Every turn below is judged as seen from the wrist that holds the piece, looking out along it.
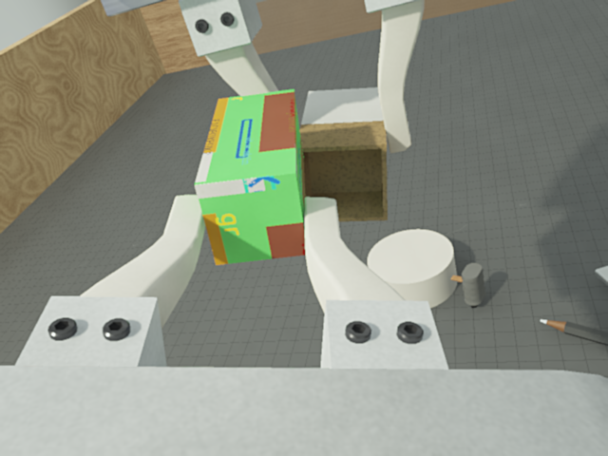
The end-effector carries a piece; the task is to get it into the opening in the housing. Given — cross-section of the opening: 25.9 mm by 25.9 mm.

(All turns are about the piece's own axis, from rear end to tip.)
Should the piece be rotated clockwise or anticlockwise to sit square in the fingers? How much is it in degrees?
Clockwise, 9°
